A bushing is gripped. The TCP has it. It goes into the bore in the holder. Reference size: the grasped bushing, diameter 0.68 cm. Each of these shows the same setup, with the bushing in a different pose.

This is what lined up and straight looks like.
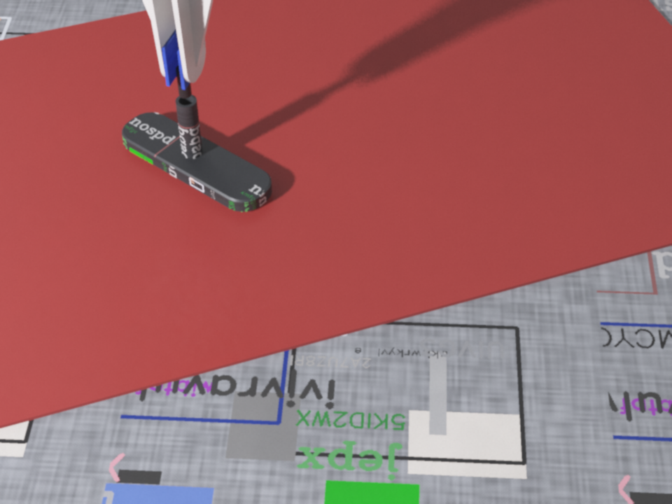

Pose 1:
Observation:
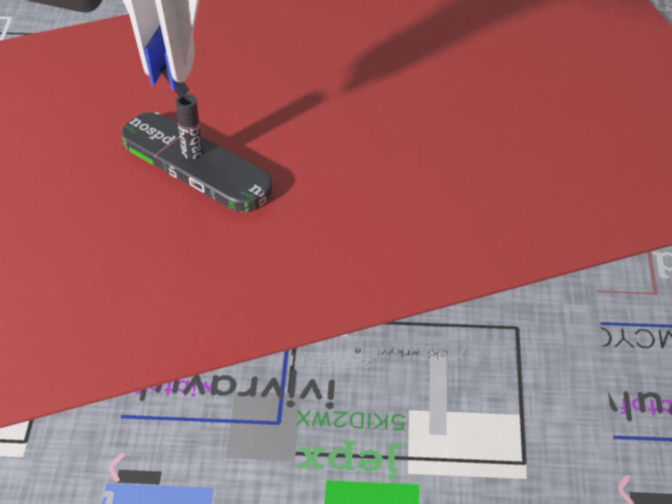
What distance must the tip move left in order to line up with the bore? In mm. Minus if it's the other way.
-0.7
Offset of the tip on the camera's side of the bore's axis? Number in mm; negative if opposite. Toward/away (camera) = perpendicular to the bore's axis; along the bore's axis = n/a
+7.7
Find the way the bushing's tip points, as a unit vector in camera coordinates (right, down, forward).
[0.50, 0.73, 0.46]

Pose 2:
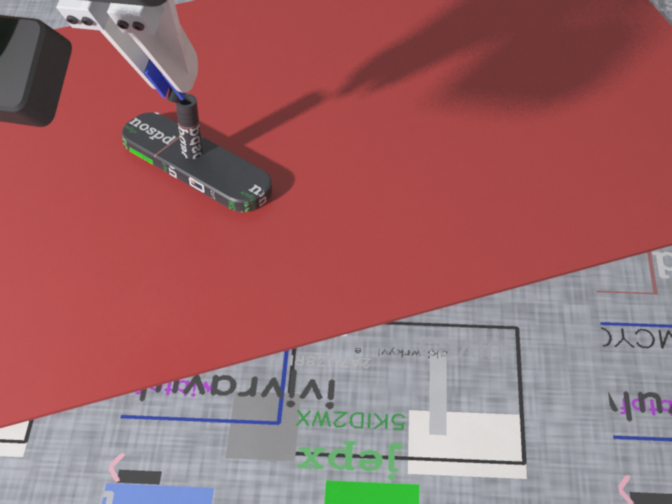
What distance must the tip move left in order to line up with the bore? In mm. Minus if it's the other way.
-6.5
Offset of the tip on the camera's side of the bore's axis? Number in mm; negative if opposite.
+11.2
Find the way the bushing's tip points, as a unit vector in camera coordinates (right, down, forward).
[-0.27, 0.87, 0.42]

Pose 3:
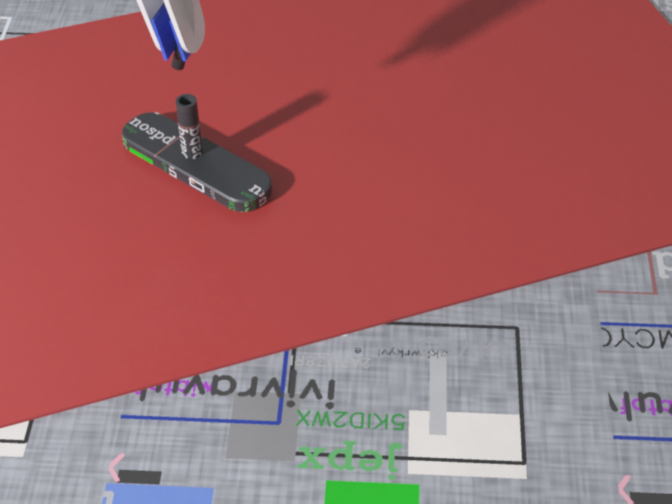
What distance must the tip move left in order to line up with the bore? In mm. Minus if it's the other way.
-2.1
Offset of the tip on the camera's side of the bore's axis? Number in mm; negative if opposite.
+3.9
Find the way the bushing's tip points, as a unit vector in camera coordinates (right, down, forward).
[-0.27, 0.63, 0.73]

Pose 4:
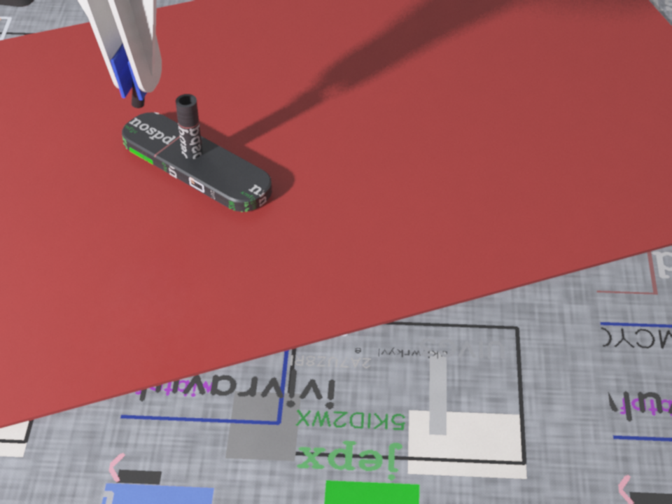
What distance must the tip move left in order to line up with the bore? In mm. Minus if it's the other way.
-24.9
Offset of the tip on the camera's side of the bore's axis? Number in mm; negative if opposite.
+8.4
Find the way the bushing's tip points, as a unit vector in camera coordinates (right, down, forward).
[-0.16, 0.69, 0.71]

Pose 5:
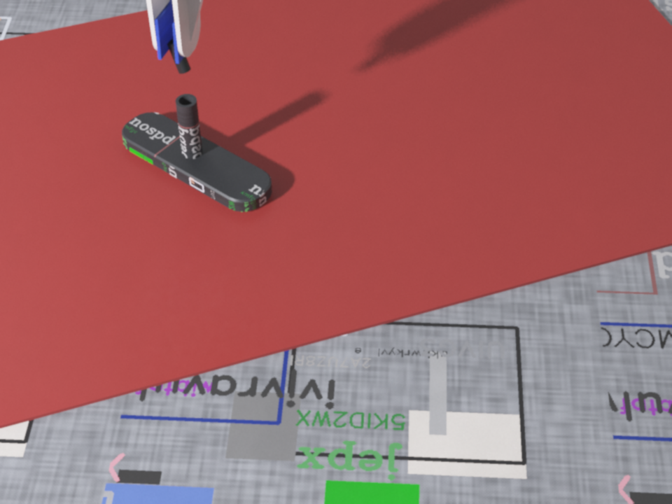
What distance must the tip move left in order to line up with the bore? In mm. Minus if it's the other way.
+1.2
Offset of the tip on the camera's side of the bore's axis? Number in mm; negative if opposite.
-3.4
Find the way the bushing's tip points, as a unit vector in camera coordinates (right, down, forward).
[0.29, 0.79, 0.54]

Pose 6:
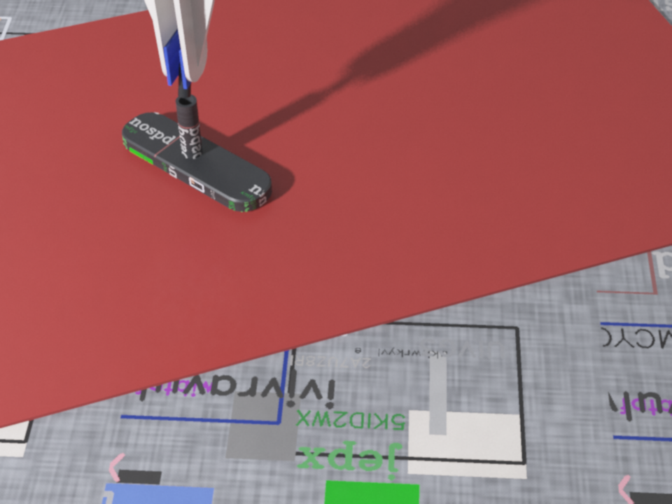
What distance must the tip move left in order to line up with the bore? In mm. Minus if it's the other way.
-0.6
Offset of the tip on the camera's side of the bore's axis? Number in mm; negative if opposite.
+1.2
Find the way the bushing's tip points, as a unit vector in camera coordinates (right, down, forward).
[-0.09, 0.89, 0.45]

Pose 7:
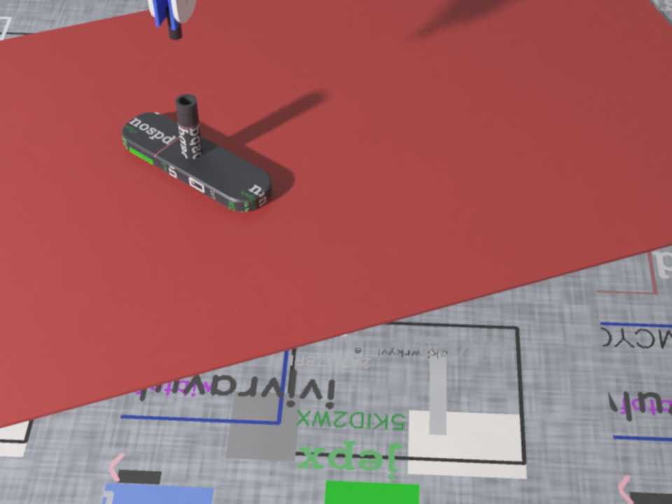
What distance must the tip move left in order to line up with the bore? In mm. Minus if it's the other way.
-1.2
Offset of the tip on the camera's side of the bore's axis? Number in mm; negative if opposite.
-4.2
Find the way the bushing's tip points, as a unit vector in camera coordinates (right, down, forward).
[0.01, 0.69, 0.72]
